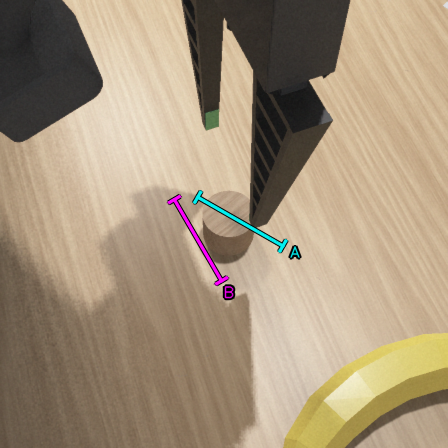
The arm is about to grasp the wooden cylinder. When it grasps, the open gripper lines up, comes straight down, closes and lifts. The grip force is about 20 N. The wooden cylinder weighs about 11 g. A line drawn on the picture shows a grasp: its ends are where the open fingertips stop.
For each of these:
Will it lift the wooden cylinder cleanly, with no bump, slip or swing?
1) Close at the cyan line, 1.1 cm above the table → Yes
